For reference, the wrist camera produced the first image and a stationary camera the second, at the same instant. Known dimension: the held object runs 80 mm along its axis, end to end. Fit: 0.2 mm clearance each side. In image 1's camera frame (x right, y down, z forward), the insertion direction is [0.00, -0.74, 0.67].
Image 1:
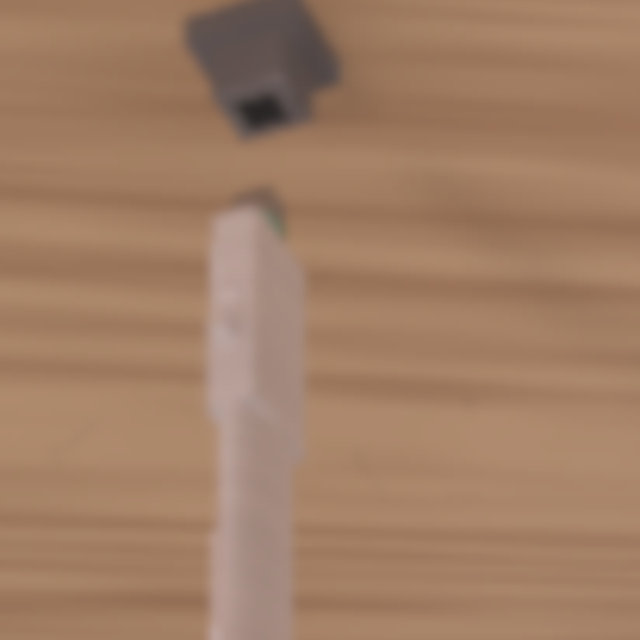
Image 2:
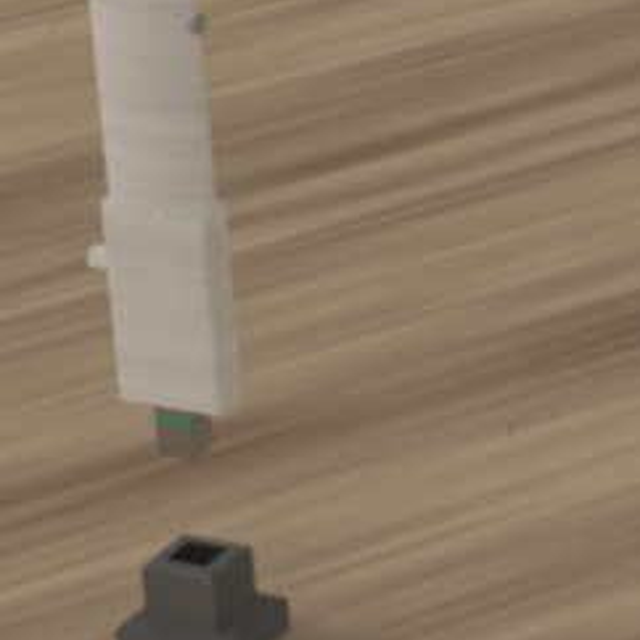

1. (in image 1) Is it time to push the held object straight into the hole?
Yes. It's lined up and straight, so push it straight in.
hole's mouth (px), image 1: [262, 111]
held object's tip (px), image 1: [260, 200]
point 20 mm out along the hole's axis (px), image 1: [260, 292]
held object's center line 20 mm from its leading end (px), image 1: [257, 398]
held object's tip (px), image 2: [186, 450]
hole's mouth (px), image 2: [196, 553]
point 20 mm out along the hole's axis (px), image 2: [178, 347]
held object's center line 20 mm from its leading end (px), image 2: [166, 238]
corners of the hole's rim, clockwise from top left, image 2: [164, 559], [188, 540], [228, 548], [205, 567]
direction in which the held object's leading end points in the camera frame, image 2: [-0.02, 0.87, 0.48]
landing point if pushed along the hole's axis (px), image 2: [195, 554]
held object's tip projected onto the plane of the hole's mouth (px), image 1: [261, 112]
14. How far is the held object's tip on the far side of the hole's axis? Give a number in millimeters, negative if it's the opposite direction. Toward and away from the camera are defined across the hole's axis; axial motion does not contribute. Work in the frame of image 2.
-0.1
